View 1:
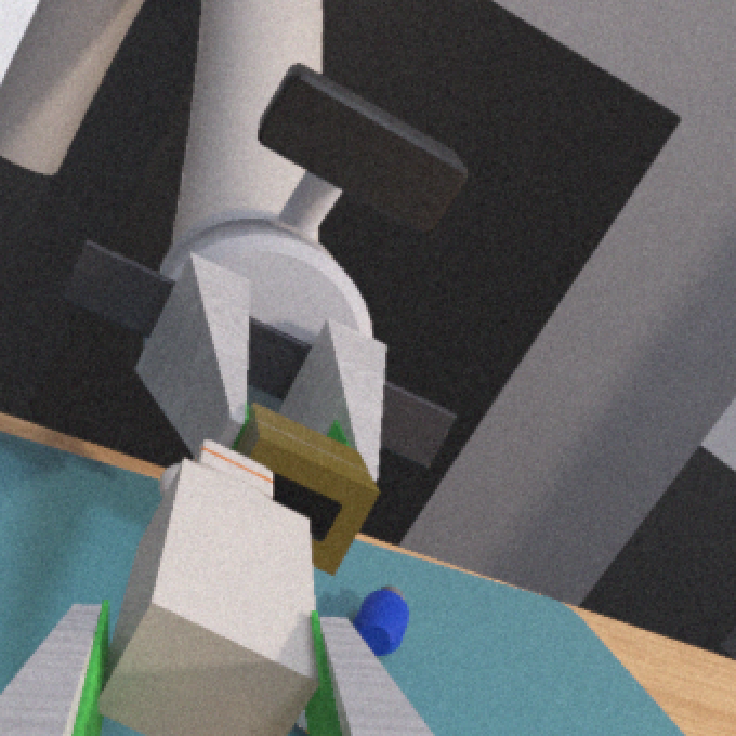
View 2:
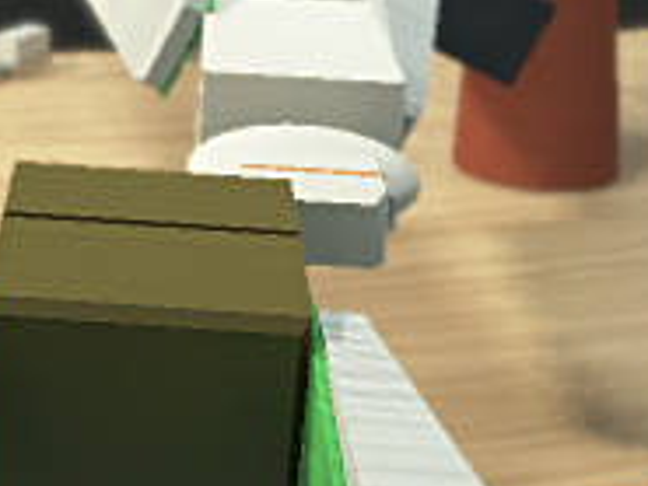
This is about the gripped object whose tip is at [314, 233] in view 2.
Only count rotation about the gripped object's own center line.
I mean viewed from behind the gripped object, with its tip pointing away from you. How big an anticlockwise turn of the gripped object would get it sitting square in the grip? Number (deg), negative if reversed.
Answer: 24
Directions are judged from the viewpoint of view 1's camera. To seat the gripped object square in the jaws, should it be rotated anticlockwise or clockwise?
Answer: Anticlockwise
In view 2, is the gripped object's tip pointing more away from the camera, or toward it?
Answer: Toward
